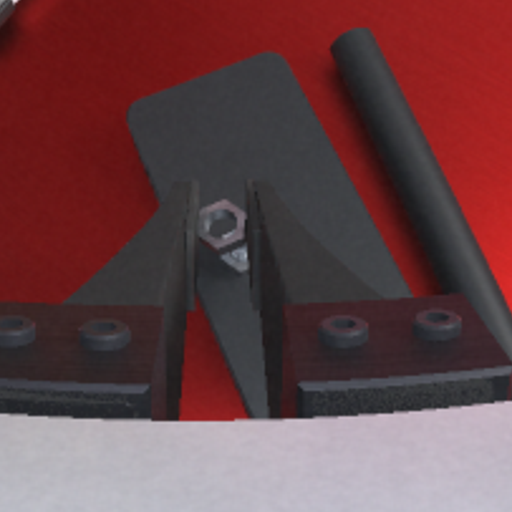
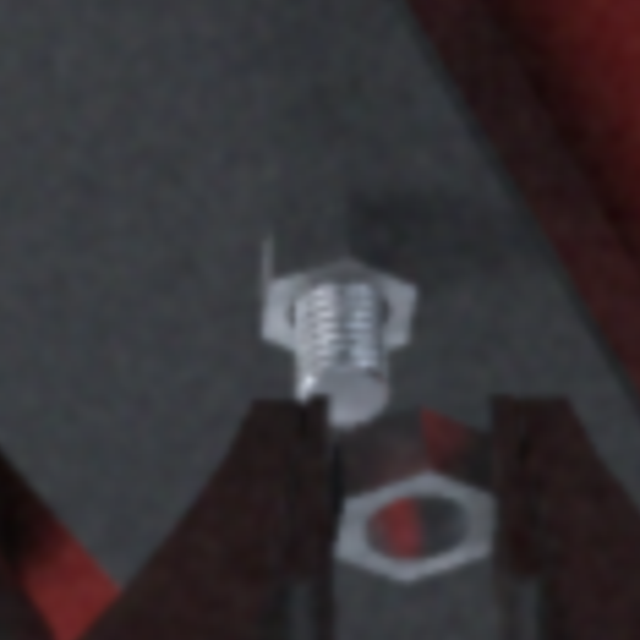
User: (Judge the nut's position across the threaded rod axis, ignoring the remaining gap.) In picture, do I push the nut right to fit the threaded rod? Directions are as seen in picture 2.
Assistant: No
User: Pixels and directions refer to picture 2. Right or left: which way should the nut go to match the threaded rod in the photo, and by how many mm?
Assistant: Left, 3.7 mm
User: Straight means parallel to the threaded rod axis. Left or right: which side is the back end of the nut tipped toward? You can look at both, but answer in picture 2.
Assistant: Right
